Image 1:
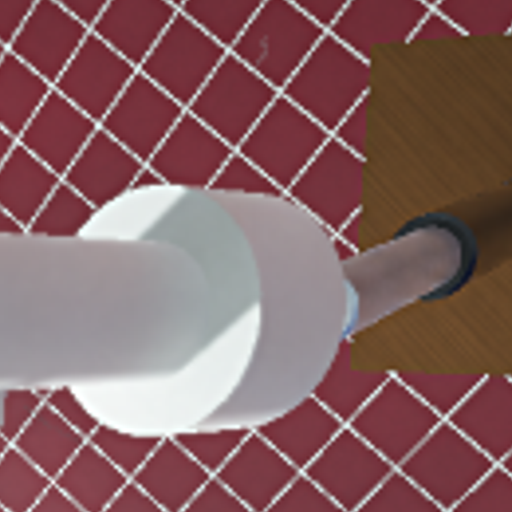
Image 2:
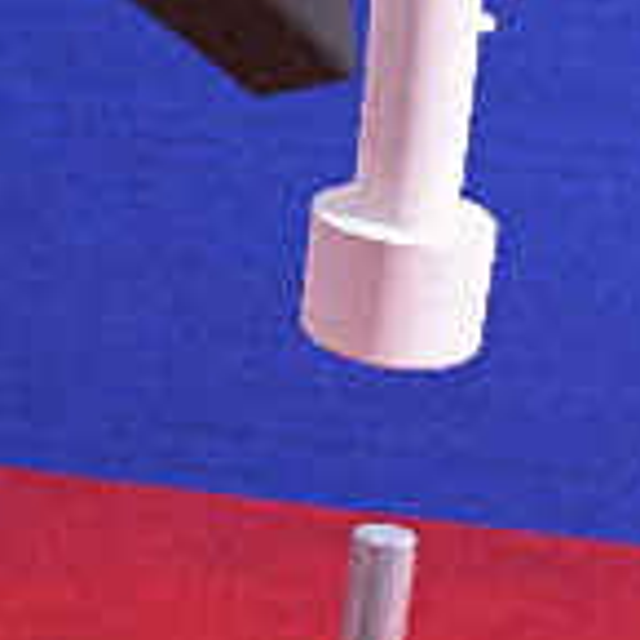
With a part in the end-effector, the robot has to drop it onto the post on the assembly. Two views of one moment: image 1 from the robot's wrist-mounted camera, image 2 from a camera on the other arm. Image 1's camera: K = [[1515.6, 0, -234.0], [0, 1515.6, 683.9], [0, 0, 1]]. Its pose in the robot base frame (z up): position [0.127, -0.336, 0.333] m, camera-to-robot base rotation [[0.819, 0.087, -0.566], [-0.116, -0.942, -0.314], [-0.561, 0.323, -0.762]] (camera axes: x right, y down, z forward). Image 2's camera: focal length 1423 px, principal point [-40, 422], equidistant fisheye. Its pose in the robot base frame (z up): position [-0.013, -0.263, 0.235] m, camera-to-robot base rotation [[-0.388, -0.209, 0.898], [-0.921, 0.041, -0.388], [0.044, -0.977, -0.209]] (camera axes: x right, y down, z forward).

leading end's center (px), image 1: [240, 312]
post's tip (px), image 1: [319, 310]
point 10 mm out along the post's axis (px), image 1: [283, 327]
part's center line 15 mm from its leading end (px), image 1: [121, 312]
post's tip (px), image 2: [385, 531]
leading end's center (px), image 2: [389, 331]
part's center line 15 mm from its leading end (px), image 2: [408, 177]
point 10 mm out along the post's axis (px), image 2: [396, 430]
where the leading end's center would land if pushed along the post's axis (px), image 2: [368, 534]
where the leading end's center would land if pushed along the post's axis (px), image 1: [315, 281]
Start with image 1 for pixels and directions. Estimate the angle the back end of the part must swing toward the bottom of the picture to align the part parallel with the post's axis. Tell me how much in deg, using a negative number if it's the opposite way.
12
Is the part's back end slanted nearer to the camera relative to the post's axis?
no
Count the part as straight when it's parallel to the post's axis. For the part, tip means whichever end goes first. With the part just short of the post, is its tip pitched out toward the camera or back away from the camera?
Out toward the camera
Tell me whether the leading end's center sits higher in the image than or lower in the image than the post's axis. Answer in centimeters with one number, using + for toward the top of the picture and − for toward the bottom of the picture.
0.24
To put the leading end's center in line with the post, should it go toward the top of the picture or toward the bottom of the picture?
down
